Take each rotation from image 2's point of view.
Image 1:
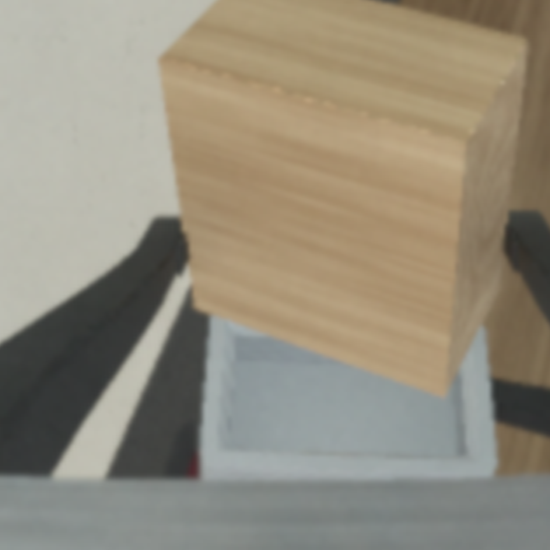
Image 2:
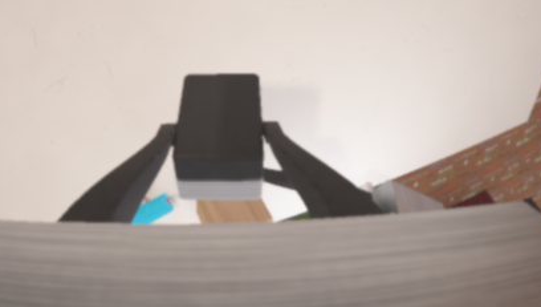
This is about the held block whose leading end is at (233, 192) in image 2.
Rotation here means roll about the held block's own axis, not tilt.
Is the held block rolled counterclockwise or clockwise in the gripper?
Counterclockwise
